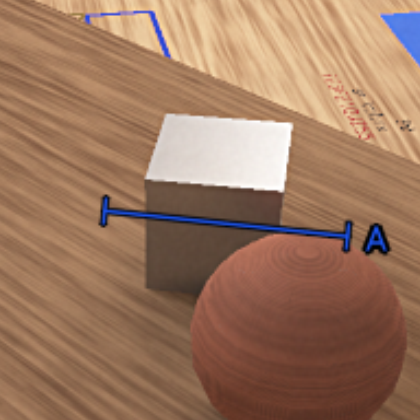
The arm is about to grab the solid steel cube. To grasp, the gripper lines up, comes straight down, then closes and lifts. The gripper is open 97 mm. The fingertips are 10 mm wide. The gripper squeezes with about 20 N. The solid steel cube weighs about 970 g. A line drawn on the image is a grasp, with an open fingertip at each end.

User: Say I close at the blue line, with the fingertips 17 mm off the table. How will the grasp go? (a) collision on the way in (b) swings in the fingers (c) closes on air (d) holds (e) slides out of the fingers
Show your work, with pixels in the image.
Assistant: Open fingertips: (104, 211) and (347, 236)
Way in: clear.
The fingers overlap it by 33 mm from their tips.
Width at the pads: 49 mm
Once gripped, the pads press on it head-on.
Weight: about 970 g
Center of mass: (218, 206), 1 mm horizontally from the middle of where it's gripped
The pads can hold that.
Answer: d
